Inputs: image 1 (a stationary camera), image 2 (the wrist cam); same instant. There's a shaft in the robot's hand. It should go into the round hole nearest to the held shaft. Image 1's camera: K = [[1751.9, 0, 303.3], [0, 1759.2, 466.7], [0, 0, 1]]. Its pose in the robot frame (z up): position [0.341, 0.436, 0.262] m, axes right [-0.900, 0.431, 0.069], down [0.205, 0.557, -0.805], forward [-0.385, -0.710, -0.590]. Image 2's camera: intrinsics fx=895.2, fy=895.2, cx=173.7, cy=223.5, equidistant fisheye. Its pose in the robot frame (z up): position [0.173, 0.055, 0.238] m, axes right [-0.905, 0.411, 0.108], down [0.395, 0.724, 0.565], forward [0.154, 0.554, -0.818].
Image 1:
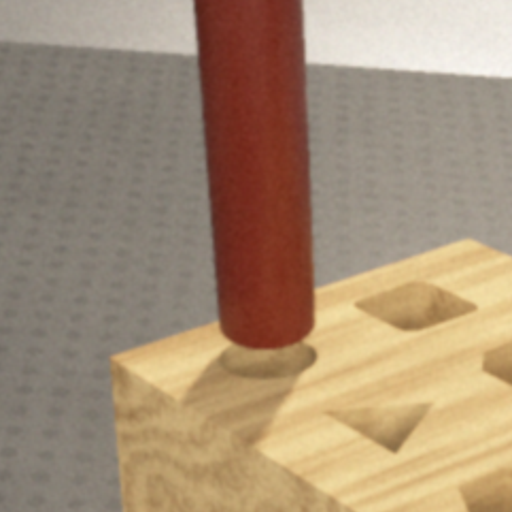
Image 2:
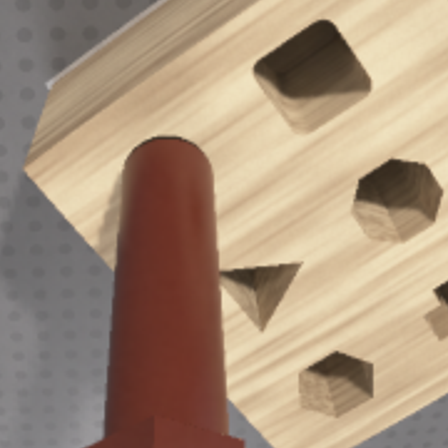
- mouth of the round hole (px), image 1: (267, 357)
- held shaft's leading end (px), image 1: (267, 321)
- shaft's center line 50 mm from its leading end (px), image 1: (254, 104)
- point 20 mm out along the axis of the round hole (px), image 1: (264, 267)
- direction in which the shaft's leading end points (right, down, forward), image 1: [0.04, 0.77, 0.63]
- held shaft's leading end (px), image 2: (167, 177)
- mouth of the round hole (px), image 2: (167, 177)
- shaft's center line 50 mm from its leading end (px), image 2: (166, 337)
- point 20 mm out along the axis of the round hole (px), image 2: (167, 216)
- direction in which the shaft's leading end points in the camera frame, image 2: [0.00, -0.61, 0.79]
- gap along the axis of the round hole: 7 mm
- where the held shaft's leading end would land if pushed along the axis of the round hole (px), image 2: (167, 165)
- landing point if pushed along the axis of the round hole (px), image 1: (268, 351)
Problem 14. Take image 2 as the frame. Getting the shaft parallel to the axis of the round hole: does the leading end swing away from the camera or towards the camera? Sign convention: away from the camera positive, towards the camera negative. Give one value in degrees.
+10
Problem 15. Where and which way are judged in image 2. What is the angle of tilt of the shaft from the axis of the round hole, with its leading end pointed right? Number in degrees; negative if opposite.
+1
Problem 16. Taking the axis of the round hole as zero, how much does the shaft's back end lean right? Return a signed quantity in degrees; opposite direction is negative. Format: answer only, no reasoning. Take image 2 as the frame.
-1
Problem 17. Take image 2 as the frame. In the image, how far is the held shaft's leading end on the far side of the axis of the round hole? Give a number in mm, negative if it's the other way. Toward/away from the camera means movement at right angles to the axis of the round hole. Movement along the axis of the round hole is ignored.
-3
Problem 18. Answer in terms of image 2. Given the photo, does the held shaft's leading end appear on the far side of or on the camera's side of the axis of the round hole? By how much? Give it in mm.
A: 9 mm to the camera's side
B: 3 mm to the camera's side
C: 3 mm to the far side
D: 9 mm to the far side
B
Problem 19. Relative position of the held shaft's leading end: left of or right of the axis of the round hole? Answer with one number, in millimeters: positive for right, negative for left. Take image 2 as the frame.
0
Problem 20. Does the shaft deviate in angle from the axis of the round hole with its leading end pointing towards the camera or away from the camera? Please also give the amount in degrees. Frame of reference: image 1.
away, 10°
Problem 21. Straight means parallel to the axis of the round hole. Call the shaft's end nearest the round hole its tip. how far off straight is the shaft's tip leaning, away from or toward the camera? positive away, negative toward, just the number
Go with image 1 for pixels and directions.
+10°
